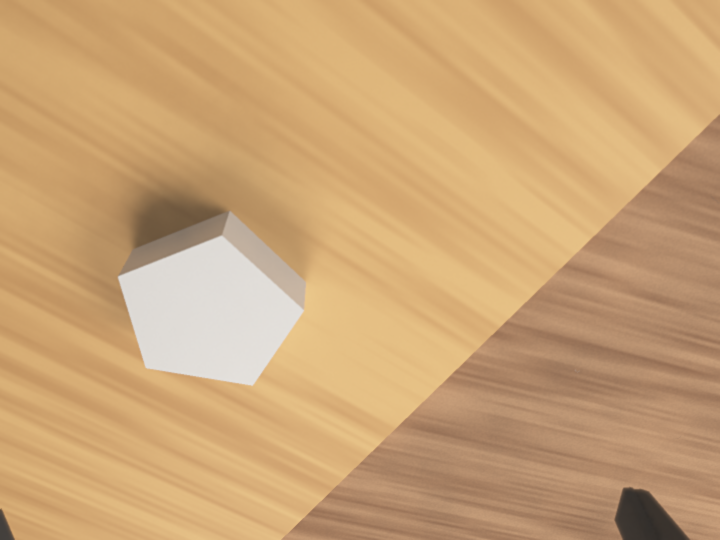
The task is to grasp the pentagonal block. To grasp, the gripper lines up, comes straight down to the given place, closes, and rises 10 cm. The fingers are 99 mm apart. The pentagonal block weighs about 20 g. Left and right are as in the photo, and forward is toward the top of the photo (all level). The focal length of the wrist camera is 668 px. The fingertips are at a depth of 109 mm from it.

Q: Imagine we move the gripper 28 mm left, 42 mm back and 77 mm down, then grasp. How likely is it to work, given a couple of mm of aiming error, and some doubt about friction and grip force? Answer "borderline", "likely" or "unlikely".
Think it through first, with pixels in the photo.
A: Open fingertips: (63, 400) and (401, 390)
Their height above the table: 10 mm
Way in: clear.
Between the pads: nothing. They close 3 mm to the side of it.
Answer: unlikely

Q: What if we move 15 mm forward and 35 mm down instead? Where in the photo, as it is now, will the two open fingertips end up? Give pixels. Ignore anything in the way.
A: (64, 320) and (568, 306)
